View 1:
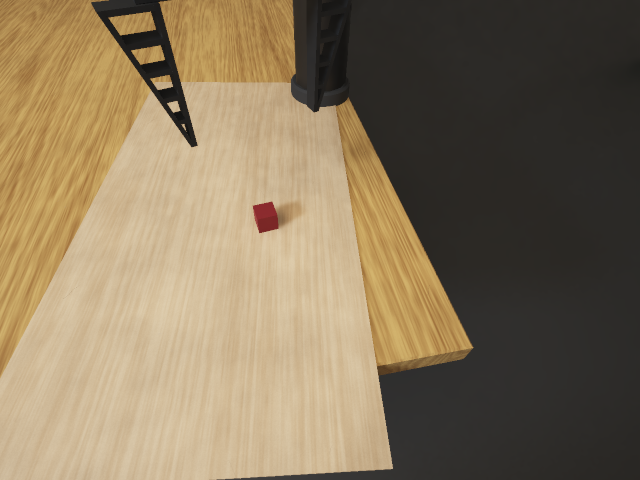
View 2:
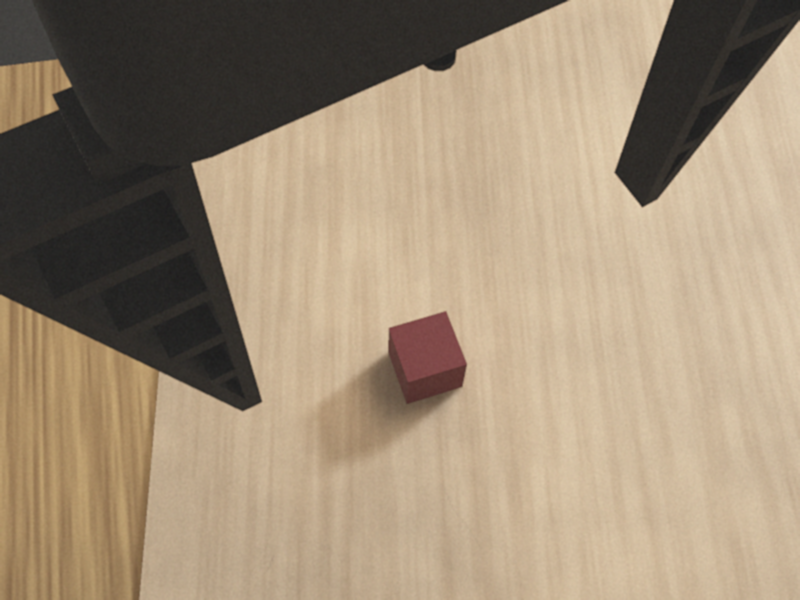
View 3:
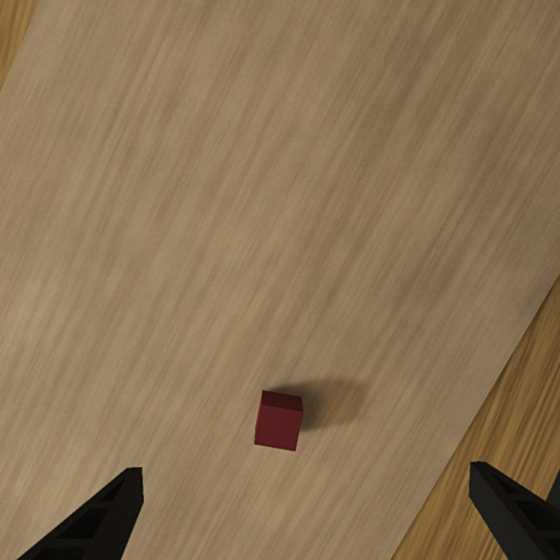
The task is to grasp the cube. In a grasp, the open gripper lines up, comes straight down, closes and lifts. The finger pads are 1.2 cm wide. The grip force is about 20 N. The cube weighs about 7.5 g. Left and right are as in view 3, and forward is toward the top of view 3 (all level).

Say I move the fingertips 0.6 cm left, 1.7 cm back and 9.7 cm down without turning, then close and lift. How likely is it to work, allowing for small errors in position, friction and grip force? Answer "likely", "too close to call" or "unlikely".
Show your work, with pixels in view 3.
Open fingertips: (175, 417) and (387, 414)
Their height above the table: 0.7 cm
Way in: clear.
The fingers overlap it by 1.4 cm from their tips.
Width at the pads: 2.2 cm
Once gripped, the pads press on it head-on.
Weight: about 7.5 g
Center of mass: (278, 419), 0.1 cm horizontally from the middle of where it's gripped
The pads can hold that.
Answer: likely

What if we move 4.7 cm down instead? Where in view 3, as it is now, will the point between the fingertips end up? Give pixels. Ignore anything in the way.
(299, 423)

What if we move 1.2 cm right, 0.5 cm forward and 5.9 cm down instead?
(326, 400)

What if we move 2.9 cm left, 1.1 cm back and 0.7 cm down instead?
(220, 502)

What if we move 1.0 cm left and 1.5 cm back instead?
(275, 525)

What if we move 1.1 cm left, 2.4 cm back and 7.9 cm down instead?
(272, 443)

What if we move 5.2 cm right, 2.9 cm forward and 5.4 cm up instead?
(555, 482)
